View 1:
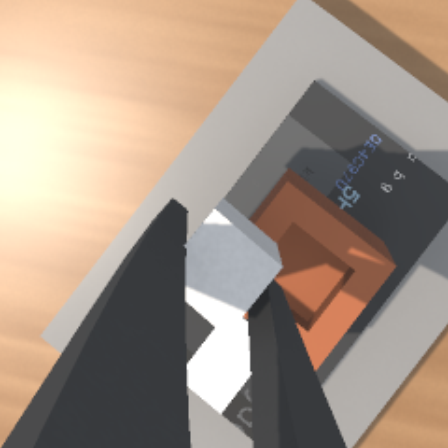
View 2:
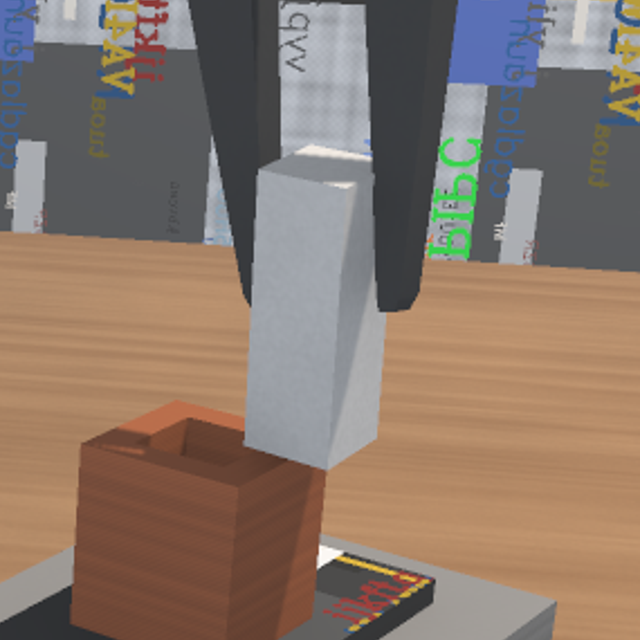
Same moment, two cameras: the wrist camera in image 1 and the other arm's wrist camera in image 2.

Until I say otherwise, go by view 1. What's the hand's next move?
Tilt the grasped square peg's rear end 2° left and 5° toward the bottom of the picture, pivoting on its tip. Move the grasped square peg 10.8 mm right and 4.3 mm toward the bottom of the picture. Then slide it straight in.
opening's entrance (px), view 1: [300, 276]
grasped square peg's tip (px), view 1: [227, 247]
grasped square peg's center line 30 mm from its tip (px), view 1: [220, 270]
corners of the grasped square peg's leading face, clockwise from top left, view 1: [222, 197], [276, 243], [232, 298], [178, 251]
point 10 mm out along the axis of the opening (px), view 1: [300, 291]
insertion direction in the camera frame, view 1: [0.11, 0.07, 0.99]
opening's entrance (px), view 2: [205, 441]
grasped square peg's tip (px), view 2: [310, 442]
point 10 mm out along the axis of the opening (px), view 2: [212, 356]
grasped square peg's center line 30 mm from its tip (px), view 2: [327, 180]
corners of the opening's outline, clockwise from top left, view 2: [133, 442], [188, 417], [277, 440], [224, 467]
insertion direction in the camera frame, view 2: [-0.01, 0.93, 0.36]
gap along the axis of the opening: 1.8 mm
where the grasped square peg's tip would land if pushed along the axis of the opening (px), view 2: [308, 457]
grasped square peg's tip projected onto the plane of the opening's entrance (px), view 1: [228, 245]
